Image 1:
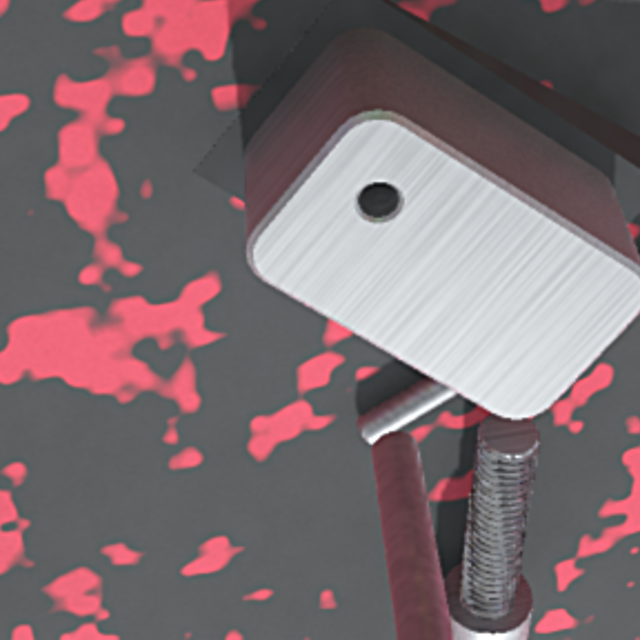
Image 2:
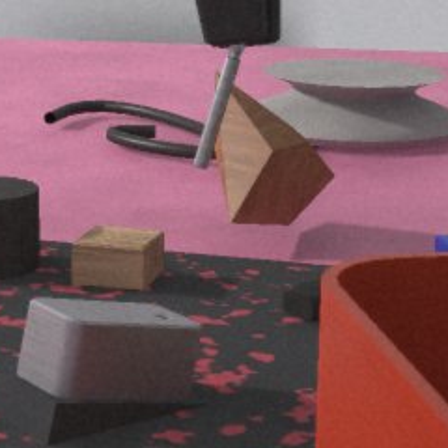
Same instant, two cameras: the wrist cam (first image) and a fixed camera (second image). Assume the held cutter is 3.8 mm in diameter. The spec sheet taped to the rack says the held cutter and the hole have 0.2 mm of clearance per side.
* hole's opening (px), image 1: (379, 202)
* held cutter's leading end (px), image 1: (394, 448)
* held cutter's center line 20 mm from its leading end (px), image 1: (422, 620)
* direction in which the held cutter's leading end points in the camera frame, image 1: [-0.07, -0.32, 0.95]
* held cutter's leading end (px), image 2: (200, 167)
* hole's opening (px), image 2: (163, 316)
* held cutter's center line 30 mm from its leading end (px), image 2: (235, 50)
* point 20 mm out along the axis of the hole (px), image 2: (178, 237)
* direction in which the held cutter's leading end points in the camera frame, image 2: [-0.30, 0.95, 0.11]
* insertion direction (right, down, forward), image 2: [-0.20, 0.98, 0.09]
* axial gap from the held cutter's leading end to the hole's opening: 37.8 mm
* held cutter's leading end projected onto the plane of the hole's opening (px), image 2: (170, 317)
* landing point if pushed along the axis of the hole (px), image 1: (360, 191)
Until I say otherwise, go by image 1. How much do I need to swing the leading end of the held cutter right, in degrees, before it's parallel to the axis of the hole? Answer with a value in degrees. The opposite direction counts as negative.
0.9
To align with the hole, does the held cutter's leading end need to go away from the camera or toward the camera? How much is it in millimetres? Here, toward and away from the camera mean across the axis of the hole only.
away, 1.6 mm
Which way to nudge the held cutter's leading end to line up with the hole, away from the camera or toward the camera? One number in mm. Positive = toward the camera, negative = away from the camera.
-1.6
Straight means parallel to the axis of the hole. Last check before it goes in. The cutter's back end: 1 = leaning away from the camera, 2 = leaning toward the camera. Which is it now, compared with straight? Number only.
2
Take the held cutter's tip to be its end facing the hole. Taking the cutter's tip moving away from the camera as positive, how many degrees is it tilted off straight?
6.0°
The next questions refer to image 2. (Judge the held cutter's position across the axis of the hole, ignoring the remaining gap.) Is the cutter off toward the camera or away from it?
away
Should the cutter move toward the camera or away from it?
toward
